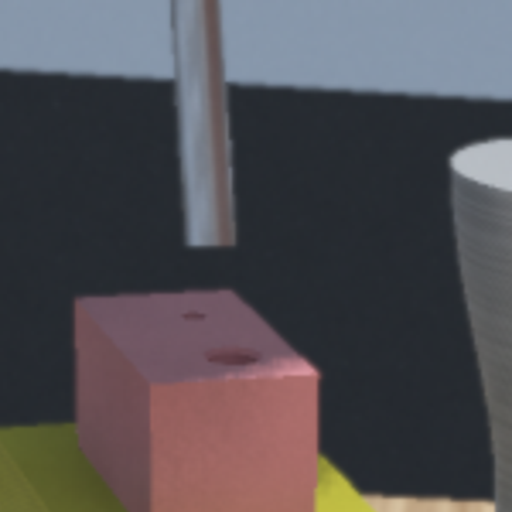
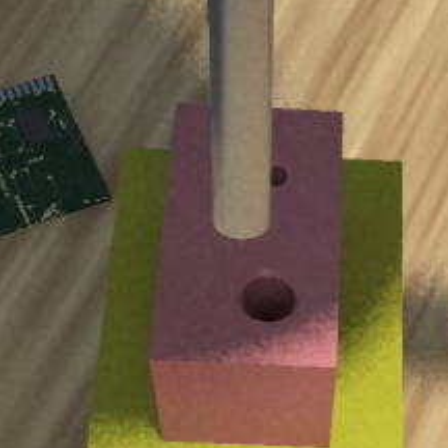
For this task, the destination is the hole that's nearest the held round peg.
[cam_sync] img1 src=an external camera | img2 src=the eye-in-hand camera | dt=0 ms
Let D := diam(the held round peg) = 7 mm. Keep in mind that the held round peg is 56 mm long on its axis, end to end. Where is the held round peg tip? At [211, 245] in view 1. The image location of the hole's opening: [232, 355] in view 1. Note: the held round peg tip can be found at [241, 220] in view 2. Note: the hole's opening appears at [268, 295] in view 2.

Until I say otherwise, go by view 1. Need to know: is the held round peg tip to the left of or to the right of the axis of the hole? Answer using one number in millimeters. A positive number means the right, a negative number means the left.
-3.1
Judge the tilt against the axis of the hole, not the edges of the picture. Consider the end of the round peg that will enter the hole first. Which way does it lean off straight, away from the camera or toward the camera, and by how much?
Toward the camera, 14°
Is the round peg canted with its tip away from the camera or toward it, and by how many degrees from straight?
Tip toward the camera, 14°
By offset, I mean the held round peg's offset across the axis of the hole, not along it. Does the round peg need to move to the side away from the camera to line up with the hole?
Yes
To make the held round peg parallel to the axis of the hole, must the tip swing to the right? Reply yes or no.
no
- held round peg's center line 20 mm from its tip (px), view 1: [201, 100]
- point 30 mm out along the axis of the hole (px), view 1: [233, 148]
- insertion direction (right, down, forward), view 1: [-0.07, 0.90, 0.43]
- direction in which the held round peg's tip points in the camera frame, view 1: [0.03, 0.98, 0.21]
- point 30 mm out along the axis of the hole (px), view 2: [267, 147]
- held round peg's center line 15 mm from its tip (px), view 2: [241, 115]
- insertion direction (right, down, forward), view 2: [-0.06, 0.45, 0.89]
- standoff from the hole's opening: 16.4 mm
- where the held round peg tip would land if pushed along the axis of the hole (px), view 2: [244, 295]
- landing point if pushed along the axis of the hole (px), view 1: [211, 357]
